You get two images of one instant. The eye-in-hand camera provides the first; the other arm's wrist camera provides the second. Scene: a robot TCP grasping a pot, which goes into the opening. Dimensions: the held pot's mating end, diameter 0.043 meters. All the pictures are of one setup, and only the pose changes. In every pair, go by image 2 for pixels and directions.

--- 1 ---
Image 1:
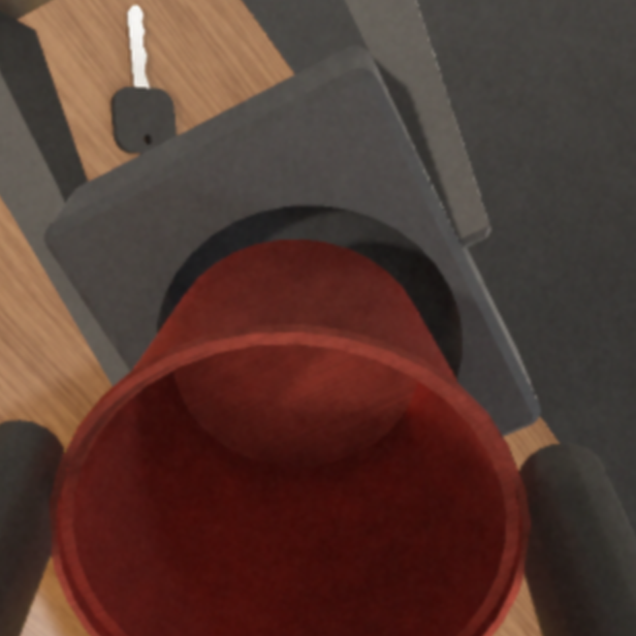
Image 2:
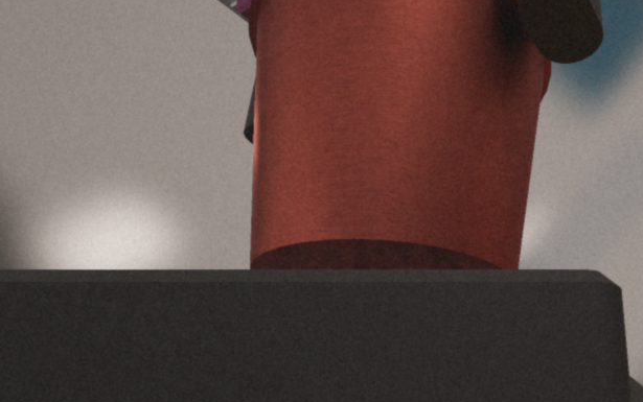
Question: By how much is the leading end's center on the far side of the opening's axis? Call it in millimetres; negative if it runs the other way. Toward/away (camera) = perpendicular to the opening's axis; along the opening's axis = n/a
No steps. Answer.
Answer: -3.5
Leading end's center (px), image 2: (389, 287)
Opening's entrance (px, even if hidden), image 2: (387, 342)

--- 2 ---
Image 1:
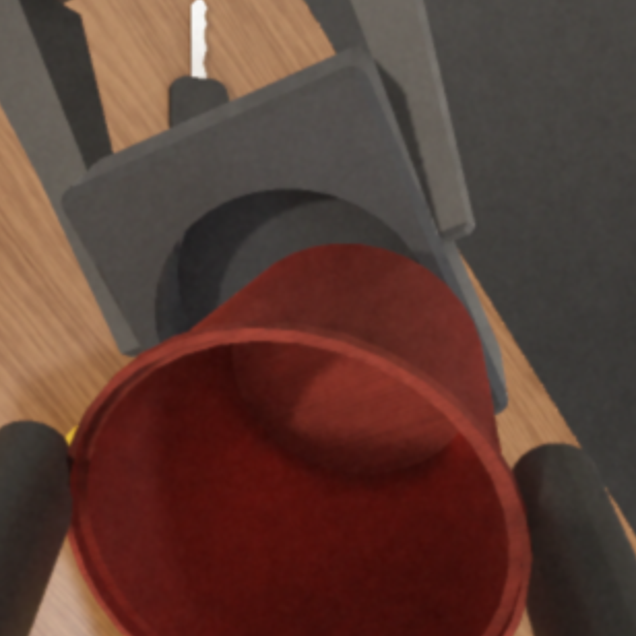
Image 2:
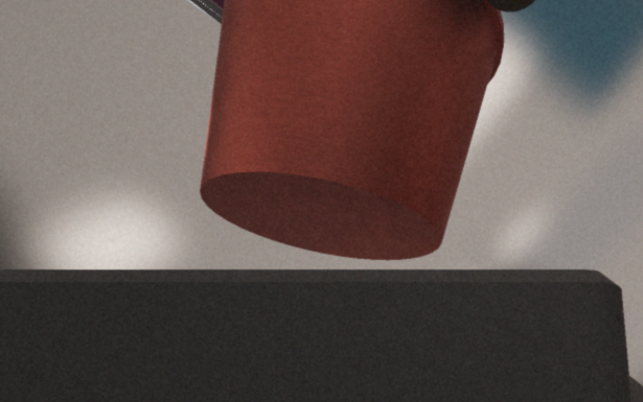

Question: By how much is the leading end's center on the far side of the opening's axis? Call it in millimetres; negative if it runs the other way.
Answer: 5.5
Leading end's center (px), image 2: (329, 225)
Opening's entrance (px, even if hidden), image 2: (387, 342)

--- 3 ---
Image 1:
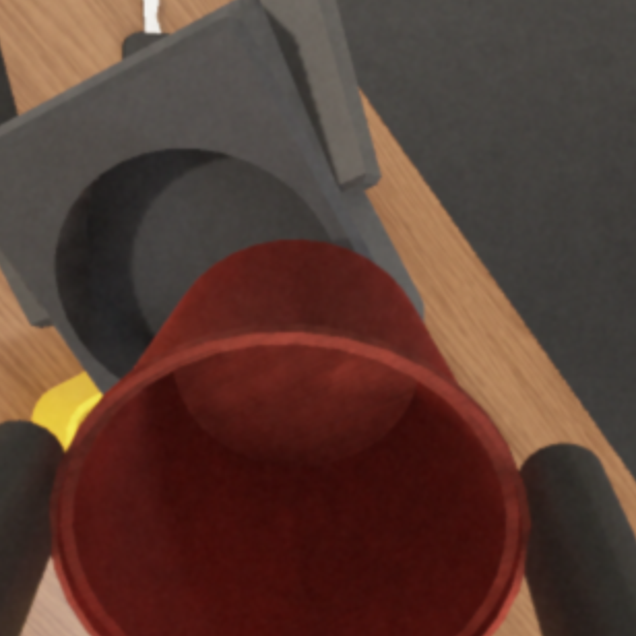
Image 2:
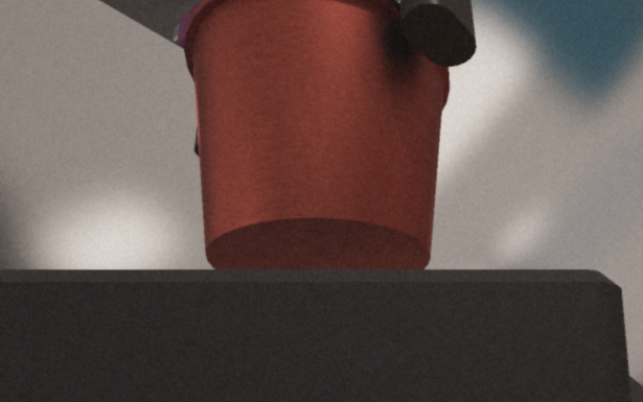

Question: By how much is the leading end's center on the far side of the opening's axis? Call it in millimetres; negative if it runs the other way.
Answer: 16.7
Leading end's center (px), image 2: (326, 262)
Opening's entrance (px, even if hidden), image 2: (387, 342)
